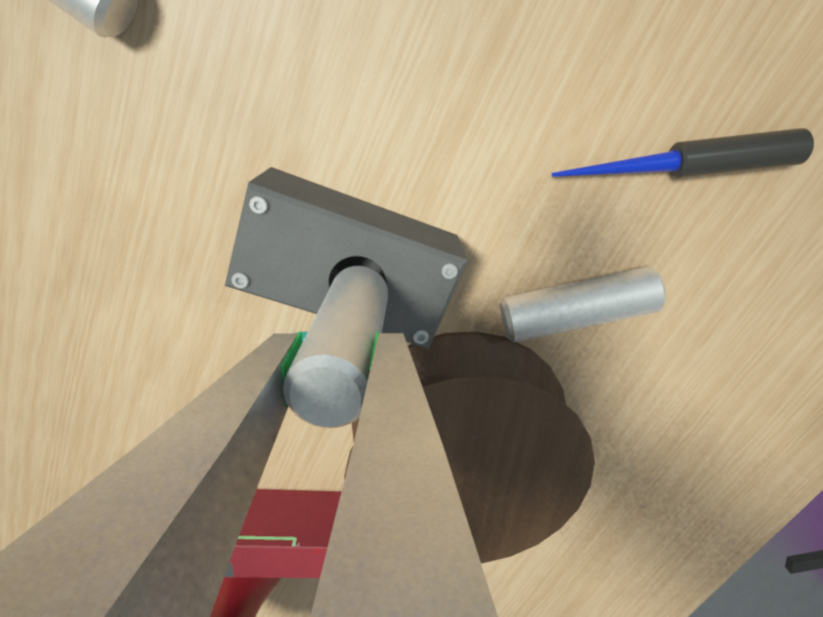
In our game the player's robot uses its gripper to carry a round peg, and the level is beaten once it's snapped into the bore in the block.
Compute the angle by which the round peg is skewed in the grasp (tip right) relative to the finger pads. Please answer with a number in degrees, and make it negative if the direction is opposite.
0

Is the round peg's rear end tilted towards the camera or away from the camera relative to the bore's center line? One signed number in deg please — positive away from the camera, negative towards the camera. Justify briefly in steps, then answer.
Tip at [360, 291]
50 mm back along its center line: [338, 358]
If it were straight, that would be at [348, 363]
The difference has a component of 3.4 px towards the camera
At about 3.13 px/mm, that's 3.4 / 3.13 = 1.1 mm
Its rear end leans asin(1.1 / 50) = 1° that way, so its tip points away from the camera
So: -1

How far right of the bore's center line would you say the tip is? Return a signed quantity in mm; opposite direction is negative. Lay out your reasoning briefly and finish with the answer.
Tip at [360, 291], bore at [357, 283]
Gap along the axis ≈ 2.0 mm
Pushed straight in, it lands at [360, 289]
Its miss has a component of 4.0 px right
Scale that way ≈ 2.72 px/mm
Offset = 4.0 / 2.72 = 1.5 mm
So: 1.5

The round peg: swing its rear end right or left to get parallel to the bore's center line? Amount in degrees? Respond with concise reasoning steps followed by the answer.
Tip at [360, 291]
50 mm back along its center line: [338, 358]
If it were straight, that would be at [348, 363]
The difference has a component of 11.0 px left
At about 3.7 px/mm, that's 11.0 / 3.7 = 3.0 mm
Its rear end leans asin(3.0 / 50) = 3° that way, so its tip points right
So: 3° right

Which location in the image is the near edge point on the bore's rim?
[362, 256]

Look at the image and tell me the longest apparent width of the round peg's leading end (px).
46

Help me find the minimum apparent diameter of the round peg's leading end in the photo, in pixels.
41

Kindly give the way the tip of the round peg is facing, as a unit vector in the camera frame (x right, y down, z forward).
[0.00, -0.40, 0.92]
